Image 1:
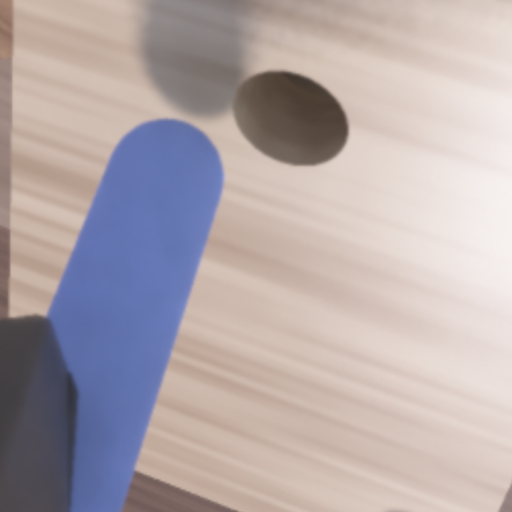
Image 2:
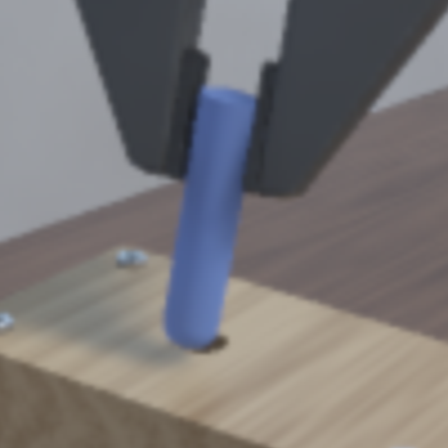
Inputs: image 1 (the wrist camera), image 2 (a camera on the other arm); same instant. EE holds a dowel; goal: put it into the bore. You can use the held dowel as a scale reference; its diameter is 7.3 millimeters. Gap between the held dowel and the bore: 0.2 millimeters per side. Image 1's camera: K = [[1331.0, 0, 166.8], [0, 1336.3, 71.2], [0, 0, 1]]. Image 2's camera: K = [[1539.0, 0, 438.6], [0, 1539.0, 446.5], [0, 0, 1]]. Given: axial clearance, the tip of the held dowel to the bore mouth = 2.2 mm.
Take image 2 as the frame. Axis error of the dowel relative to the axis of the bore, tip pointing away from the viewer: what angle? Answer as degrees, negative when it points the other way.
-2.1

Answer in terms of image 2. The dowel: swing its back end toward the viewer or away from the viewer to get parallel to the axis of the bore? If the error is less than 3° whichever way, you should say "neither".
neither

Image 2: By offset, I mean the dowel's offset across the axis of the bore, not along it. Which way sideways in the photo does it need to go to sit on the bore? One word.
right

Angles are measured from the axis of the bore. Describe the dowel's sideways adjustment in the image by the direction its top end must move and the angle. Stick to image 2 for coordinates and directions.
Left, 7.9°

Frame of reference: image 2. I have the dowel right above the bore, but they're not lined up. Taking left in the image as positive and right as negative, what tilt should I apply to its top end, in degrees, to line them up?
7.9°

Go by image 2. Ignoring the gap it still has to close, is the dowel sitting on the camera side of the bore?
Yes

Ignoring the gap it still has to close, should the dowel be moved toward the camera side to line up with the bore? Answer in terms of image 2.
No
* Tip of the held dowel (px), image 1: [180, 135]
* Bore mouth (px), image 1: [290, 119]
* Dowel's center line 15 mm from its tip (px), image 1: [110, 328]
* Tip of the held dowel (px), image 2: [186, 346]
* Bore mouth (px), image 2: [199, 341]
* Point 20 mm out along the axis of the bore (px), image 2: [204, 199]
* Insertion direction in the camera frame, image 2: [-0.10, 0.87, 0.47]
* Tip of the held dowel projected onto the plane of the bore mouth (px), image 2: [186, 361]
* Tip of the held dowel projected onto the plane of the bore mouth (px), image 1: [192, 114]

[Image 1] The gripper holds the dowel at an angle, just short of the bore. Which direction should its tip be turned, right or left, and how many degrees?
Right, 7.2 degrees
